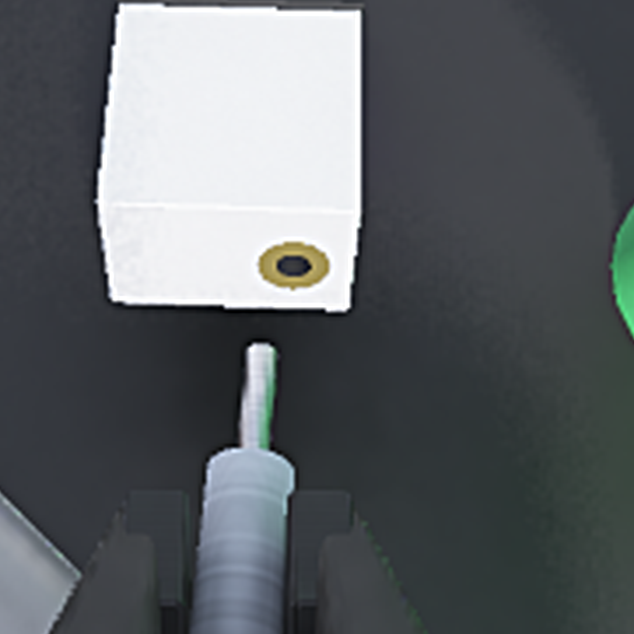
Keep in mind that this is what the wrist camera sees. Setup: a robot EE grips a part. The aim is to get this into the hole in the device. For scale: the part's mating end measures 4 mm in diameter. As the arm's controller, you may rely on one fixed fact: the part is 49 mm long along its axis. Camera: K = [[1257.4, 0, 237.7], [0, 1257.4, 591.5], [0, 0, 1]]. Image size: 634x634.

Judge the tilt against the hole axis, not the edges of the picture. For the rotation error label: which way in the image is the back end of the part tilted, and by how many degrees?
Left, 2°
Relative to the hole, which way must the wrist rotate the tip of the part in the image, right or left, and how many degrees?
Left, 2 degrees
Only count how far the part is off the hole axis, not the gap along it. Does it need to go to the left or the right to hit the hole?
right
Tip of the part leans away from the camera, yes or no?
Yes
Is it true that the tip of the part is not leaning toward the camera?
Yes
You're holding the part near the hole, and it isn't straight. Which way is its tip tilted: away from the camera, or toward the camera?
away
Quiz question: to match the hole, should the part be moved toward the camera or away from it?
Toward it
